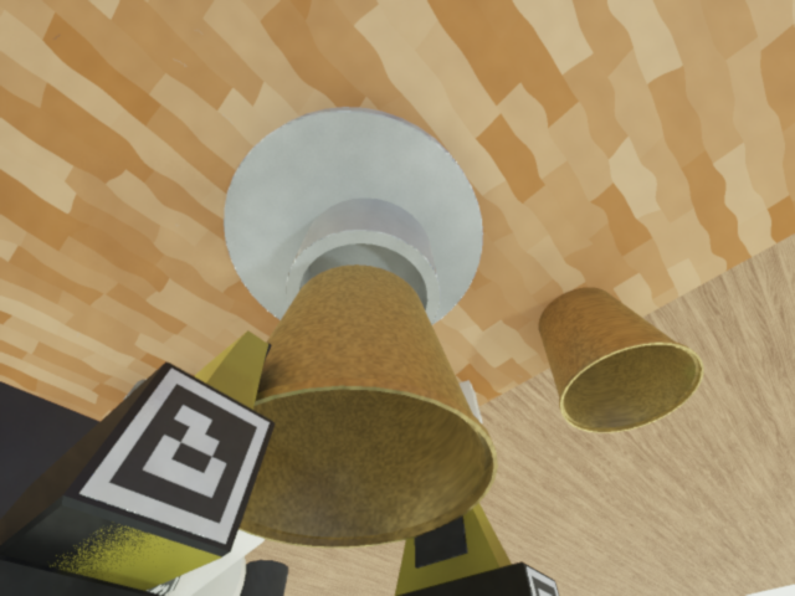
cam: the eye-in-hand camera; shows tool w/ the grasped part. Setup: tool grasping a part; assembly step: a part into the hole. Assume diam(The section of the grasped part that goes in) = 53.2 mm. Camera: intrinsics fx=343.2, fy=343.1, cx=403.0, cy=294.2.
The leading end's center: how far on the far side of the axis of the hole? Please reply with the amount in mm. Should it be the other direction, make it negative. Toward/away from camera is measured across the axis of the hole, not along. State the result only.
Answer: -6.5
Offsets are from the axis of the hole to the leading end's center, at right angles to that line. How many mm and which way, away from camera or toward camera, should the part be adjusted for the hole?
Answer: 6.5 mm away from the camera.
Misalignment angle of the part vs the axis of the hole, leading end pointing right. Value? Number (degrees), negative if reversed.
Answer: -2
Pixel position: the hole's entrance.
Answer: (364, 301)
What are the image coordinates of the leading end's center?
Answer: (358, 322)
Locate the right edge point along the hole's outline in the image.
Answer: (426, 307)
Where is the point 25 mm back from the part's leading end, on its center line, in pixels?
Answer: (356, 367)
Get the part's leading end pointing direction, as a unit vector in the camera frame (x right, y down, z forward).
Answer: [-0.07, -0.57, 0.82]
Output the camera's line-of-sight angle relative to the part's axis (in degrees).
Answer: 39
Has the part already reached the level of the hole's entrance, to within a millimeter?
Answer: no
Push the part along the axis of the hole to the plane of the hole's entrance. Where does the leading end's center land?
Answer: (362, 289)
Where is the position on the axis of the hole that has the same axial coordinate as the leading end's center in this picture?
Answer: (360, 334)
